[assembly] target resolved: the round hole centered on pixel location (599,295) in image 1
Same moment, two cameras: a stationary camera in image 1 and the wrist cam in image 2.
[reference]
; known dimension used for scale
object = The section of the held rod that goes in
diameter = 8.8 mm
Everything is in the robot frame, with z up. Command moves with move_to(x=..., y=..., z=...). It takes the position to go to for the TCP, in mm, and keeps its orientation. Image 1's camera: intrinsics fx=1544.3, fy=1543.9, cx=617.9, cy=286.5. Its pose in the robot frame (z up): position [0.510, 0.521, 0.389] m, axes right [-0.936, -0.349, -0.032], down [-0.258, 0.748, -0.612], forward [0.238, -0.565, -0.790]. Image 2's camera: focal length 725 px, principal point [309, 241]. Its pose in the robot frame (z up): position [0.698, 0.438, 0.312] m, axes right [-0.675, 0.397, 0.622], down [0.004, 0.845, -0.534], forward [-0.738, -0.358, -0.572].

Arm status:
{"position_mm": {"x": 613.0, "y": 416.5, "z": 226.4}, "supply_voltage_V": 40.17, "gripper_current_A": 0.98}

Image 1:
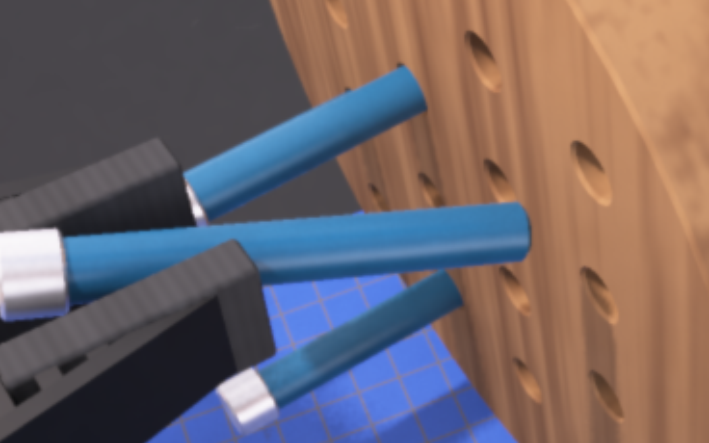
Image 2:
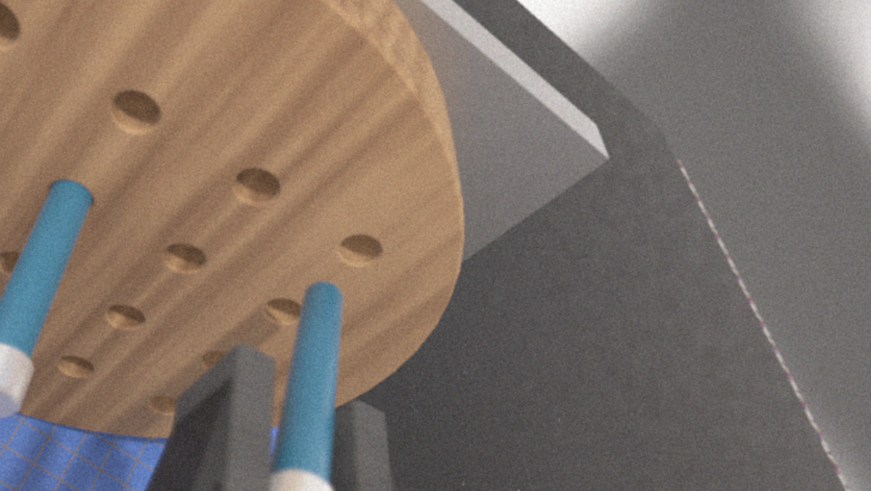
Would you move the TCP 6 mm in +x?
move_to(x=619.0, y=416.5, z=226.4)

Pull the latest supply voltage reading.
40.17 V

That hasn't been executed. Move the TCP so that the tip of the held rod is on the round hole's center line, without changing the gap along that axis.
move_to(x=610.4, y=418.3, z=206.2)
